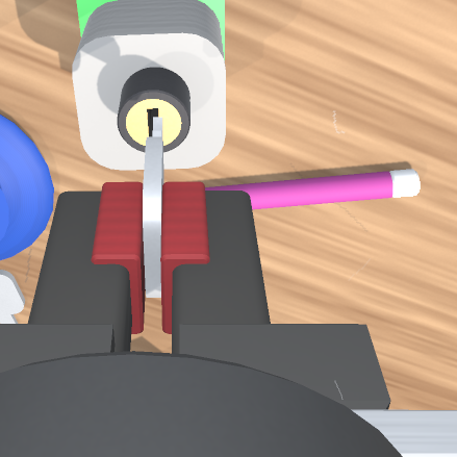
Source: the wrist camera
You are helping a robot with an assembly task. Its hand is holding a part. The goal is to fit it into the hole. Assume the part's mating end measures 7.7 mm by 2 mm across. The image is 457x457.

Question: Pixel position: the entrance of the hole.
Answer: (153, 123)
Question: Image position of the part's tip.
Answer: (158, 122)
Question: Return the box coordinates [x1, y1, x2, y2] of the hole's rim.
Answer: [146, 108, 160, 138]
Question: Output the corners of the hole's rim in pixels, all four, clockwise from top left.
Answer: (146, 108), (158, 108), (160, 138), (148, 138)
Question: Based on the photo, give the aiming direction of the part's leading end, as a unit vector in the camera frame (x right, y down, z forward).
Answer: [0.02, -0.56, 0.83]
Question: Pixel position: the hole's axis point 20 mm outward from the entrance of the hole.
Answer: (150, 169)
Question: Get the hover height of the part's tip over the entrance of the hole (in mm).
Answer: 10.7 mm
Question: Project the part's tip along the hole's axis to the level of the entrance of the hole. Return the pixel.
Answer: (159, 99)
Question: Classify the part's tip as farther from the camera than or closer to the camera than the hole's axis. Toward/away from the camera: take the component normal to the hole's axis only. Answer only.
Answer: Closer
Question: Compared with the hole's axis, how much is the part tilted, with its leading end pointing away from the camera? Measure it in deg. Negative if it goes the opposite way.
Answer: -1
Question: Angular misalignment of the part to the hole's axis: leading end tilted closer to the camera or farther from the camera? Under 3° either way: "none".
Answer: none
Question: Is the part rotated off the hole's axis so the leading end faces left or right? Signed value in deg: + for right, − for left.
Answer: -1
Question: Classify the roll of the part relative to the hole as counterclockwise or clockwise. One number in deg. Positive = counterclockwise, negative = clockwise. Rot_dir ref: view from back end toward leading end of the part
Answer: -2
